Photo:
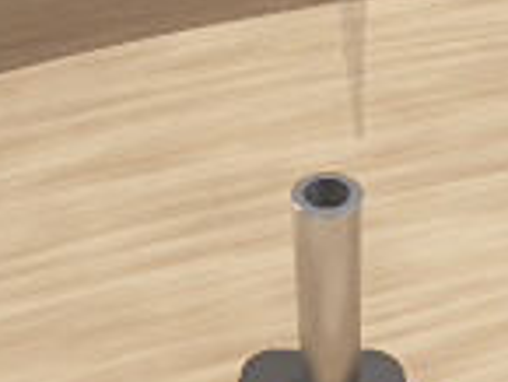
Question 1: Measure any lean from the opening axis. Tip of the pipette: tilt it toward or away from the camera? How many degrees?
Toward, 6.0°
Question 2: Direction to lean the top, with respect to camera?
Away from the camera.
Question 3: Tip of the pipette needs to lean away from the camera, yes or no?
No
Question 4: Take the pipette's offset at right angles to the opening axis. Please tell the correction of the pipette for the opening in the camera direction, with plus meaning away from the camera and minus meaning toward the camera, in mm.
+4.8 mm
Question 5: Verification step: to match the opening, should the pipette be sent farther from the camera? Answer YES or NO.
YES
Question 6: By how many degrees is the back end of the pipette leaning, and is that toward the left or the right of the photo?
3.2°, toward the left.
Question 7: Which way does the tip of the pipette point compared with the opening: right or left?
Right
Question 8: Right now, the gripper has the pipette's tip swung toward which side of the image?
Right
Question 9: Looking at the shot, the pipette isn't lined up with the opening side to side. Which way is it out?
Right
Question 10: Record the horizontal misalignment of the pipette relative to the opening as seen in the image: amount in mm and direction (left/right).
7.5 mm right
